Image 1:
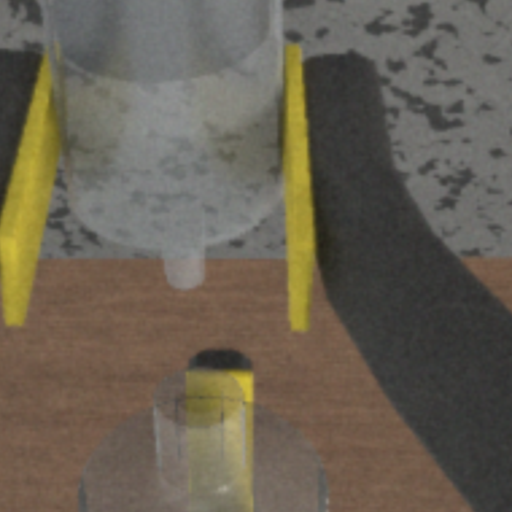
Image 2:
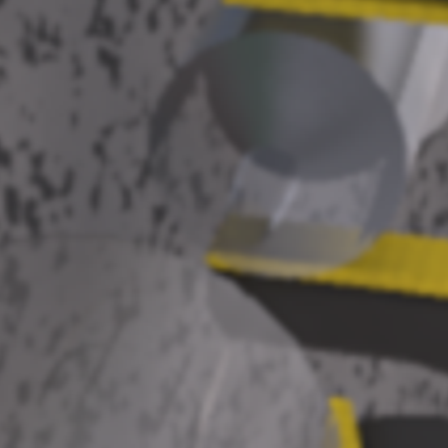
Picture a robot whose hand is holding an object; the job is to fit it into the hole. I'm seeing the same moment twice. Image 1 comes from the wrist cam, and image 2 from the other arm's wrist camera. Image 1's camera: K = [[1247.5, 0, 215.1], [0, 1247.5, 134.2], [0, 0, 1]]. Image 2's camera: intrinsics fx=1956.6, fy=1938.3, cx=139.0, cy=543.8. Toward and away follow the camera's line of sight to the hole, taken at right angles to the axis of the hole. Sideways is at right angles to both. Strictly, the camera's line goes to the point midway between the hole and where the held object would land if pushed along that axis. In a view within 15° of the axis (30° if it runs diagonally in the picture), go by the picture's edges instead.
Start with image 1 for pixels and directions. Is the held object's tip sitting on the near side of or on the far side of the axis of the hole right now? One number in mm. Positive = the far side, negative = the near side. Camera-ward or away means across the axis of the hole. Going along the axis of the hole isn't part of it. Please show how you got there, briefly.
Image 1: leading end at [185, 277], hole at [198, 396]
Image 2: leading end at [247, 223], hole at [152, 345]
Let g be the gap along the axis, d the offset away from image 1's camera, and s the offset to the right in image 1
s ≈ -0.8 mm
In image 1 it looks 11.7 mm out along the axis: 0.71 g + 0.71 d = 11.7
In image 2 it looks 2.4 mm across the axis (right is positive): -0.96 d + 0.29 s = 2.4
Solving: g = 19.2 mm, d = -2.7 mm
Final answer: -2.7
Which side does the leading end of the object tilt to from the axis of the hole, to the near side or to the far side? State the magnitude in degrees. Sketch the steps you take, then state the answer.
If it were straight, the object would be seen about 50° from end-on
It's seen about 50° from end-on
Its tail end leans 50 - 50 = 0°
Final answer: 0 degrees
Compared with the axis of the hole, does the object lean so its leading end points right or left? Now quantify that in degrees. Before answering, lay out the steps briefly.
Leading end at [185, 277]
20 mm back along its center line: [171, 109]
If it were straight, that would be at [176, 108]
The difference has a component of 5.7 px left
At about 10.93 px/mm, that's 5.7 / 10.93 = 0.5 mm
Its tail end leans asin(0.5 / 20) = 1° that way, so its leading end points right
Final answer: Right, 1 degree
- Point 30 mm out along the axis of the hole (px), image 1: [188, 174]
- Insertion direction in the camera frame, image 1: [0.03, 0.84, 0.55]
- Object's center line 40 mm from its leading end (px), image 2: [331, 34]
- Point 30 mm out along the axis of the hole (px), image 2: [235, 171]
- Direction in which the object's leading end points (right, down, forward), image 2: [-0.23, 0.56, -0.80]
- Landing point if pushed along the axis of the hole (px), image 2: [195, 343]
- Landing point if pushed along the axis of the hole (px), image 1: [192, 414]
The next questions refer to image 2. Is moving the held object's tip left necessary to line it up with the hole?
Yes
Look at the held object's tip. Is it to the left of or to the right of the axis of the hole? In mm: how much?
Right, 2.4 mm
